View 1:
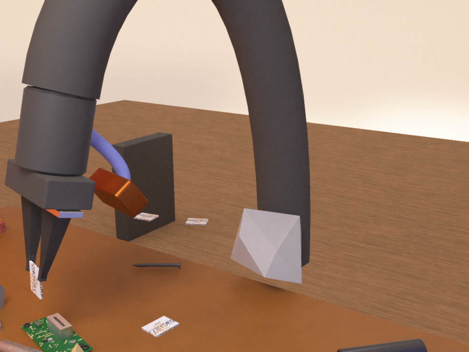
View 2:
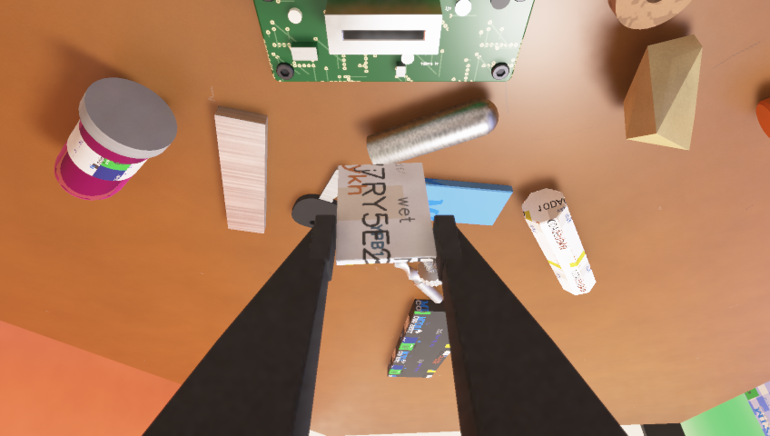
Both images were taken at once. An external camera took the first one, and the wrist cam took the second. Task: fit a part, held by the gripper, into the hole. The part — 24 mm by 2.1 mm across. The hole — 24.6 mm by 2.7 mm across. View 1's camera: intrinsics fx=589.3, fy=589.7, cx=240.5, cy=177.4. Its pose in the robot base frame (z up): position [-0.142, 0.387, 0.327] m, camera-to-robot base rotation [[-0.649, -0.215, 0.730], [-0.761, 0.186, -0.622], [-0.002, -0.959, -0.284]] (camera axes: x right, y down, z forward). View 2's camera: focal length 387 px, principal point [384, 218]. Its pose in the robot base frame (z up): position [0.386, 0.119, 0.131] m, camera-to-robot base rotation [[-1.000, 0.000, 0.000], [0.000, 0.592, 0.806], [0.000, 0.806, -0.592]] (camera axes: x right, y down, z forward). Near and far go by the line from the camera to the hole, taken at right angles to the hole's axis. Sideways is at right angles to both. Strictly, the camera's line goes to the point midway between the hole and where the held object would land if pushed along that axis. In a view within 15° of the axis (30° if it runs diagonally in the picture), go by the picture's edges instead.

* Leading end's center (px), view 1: [36, 294]
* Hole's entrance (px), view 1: [59, 321]
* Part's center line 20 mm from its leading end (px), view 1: [35, 276]
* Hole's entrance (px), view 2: [383, 35]
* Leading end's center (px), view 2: [380, 166]
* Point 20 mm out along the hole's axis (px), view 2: [383, 74]
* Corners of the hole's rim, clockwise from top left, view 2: [342, 31], [424, 31], [423, 39], [343, 39]
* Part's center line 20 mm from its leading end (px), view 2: [383, 221]
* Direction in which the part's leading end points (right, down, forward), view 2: [-0.05, -0.79, 0.61]
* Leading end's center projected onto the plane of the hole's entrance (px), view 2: [381, 89]
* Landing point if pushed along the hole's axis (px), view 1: [40, 327]
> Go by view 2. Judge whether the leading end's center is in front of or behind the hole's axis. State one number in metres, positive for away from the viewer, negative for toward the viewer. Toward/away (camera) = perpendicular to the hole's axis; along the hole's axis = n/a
0.0192
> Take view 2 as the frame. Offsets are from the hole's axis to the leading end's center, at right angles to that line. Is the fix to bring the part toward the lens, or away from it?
Toward the lens, 19.2 mm.
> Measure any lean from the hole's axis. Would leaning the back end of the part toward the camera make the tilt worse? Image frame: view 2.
Yes
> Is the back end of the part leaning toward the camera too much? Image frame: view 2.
Yes
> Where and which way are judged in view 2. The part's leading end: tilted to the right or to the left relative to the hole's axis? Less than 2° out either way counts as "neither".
Left
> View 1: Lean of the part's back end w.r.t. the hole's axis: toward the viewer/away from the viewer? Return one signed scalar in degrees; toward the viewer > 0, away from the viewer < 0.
2
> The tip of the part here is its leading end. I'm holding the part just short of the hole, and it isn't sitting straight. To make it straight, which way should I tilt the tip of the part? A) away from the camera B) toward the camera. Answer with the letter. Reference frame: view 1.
B
